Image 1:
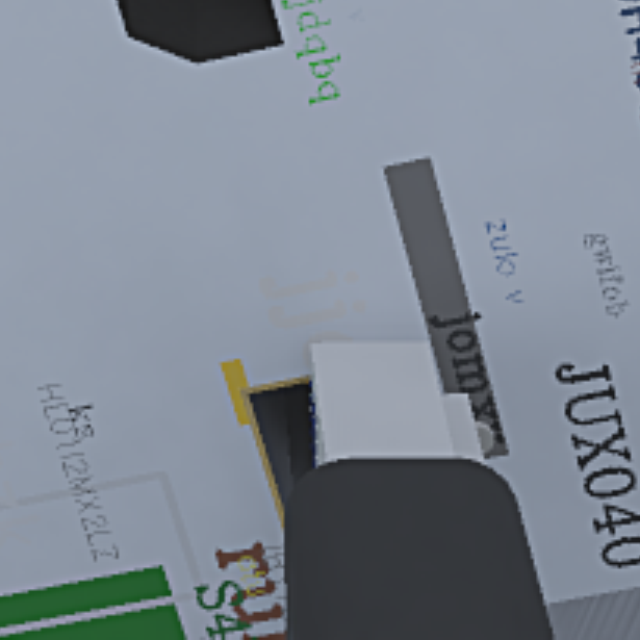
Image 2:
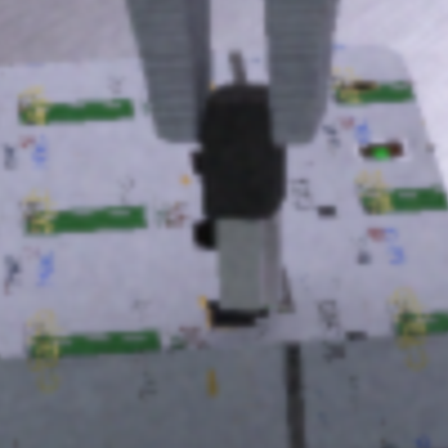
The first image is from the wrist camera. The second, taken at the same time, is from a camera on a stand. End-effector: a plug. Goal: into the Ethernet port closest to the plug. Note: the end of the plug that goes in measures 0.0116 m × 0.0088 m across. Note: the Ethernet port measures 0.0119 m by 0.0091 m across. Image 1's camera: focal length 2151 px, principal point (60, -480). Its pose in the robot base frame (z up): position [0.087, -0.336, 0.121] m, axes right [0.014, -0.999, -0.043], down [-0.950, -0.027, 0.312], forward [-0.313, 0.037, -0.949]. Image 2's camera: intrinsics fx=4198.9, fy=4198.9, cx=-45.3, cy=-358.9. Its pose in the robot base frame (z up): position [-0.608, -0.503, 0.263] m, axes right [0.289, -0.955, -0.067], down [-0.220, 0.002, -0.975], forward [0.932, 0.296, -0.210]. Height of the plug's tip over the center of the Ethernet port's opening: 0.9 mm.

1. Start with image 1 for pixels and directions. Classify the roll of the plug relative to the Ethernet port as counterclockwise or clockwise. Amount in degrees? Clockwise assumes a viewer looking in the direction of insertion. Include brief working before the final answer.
Across its tip, its midline runs from (292, 432) to (447, 431)
Matched to the Ethernet port, that would run from (294, 448) to (445, 415)
So it's rolled about 13° clockwise
Answer: 13° clockwise
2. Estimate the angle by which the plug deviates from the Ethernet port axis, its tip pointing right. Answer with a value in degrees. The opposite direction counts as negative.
-1
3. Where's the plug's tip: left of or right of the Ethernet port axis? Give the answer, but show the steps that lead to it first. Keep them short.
Tip at (369, 432), Ethernet port at (331, 464)
Gap along the axis ≈ 0.9 mm
Pushed straight in, it lands at (368, 421)
Its miss has a component of 41.6 px right
Scale that way ≈ 17.44 px/mm
Offset = 41.6 / 17.44 = 2.4 mm
Answer: right
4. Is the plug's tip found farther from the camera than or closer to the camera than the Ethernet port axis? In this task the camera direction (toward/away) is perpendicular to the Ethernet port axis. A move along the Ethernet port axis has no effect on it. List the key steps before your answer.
Image 1: tip at (369, 432), Ethernet port at (331, 464)
Image 2: tip at (246, 301), Ethernet port at (230, 313)
Let g be the gap along the axis, d the offset away from image 1's camera, and s the offset to the right in image 1
s ≈ 2.4 mm
In image 1 it looks -1.5 mm out along the axis: 0.67 g + 0.74 d - 0.01 s = -1.5
In image 2 it looks 1.7 mm out along the axis: 0.93 g - 0.36 d - 0.04 s = 1.7
Solving: g = 0.9 mm, d = -2.8 mm
Answer: closer
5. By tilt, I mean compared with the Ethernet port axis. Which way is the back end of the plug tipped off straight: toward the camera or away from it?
The back end is tipped toward the camera.
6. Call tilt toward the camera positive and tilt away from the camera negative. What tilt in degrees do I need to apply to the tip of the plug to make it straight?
+7°
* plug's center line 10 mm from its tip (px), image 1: (389, 547)
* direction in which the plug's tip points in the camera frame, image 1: [0.04, -0.19, 0.98]
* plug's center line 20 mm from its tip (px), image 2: (243, 176)
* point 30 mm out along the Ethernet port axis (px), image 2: (219, 131)
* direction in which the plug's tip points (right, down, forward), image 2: [0.03, 1.00, 0.09]
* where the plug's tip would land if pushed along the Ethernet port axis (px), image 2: (246, 306)
